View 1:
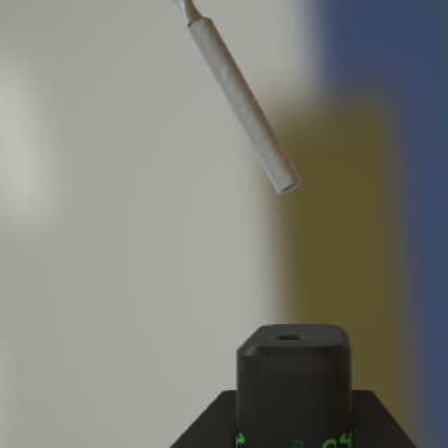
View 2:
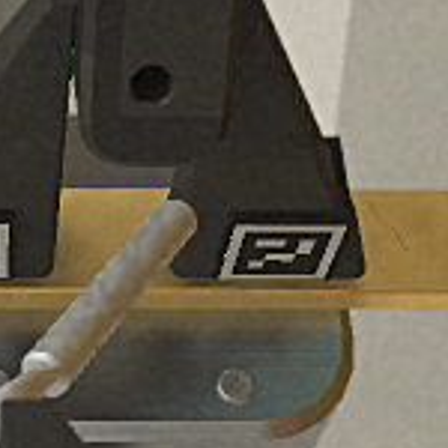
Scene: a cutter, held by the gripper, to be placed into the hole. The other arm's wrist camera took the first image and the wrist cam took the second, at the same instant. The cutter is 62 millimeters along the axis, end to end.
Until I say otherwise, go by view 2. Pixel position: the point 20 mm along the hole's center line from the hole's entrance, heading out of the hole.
(176, 173)

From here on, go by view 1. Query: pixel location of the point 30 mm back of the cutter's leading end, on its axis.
(190, 10)

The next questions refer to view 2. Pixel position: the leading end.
(178, 217)

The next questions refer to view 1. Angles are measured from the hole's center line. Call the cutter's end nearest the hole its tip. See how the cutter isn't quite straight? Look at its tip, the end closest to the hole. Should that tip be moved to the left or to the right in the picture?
Left

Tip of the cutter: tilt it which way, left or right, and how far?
29° to the left

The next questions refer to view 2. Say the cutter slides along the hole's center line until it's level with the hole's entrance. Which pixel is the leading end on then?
(152, 114)

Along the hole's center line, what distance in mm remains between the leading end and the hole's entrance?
22 mm

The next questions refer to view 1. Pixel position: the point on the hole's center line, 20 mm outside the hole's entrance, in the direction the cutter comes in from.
(291, 206)

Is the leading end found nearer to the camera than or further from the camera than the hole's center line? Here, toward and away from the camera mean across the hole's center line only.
Nearer

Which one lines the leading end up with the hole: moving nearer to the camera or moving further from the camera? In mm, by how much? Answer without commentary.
Further, 3 mm

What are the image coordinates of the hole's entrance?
(291, 337)

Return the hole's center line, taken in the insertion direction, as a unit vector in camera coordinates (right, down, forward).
[0.00, 1.00, -0.01]

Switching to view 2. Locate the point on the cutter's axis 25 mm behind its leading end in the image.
(58, 358)

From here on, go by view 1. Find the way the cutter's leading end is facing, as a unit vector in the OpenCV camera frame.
[0.49, 0.87, 0.01]

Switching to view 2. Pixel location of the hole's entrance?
(152, 85)

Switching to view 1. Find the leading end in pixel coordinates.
(291, 189)

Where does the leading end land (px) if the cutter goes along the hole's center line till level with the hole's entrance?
(291, 340)
